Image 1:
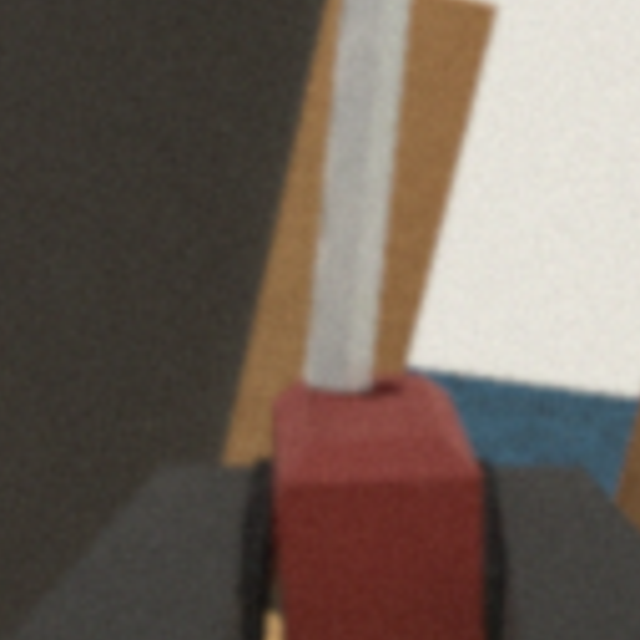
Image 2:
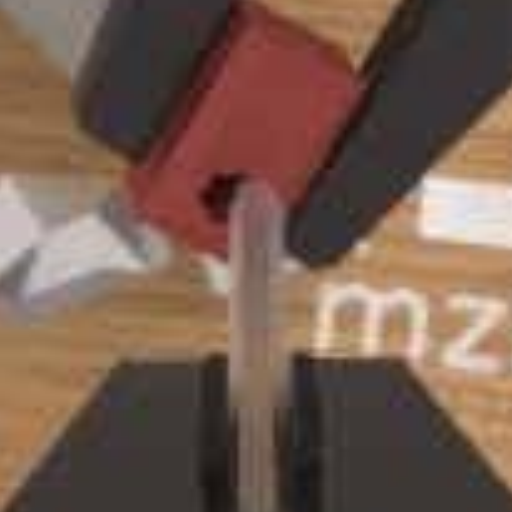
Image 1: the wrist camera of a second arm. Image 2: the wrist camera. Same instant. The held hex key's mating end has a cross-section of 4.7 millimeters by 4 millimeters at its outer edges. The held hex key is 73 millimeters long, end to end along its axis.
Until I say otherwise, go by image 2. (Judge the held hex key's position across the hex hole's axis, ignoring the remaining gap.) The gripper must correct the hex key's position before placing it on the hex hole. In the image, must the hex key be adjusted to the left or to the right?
To the left

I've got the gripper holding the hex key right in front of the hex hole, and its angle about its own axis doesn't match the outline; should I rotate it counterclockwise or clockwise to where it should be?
Rotate it 8.7° clockwise.

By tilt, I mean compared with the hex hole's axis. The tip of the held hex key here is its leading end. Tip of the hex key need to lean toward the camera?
Yes

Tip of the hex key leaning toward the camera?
No

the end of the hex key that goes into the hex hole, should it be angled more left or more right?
left

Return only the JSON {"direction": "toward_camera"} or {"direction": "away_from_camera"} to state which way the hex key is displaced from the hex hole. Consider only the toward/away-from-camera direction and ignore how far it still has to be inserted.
{"direction": "away_from_camera"}
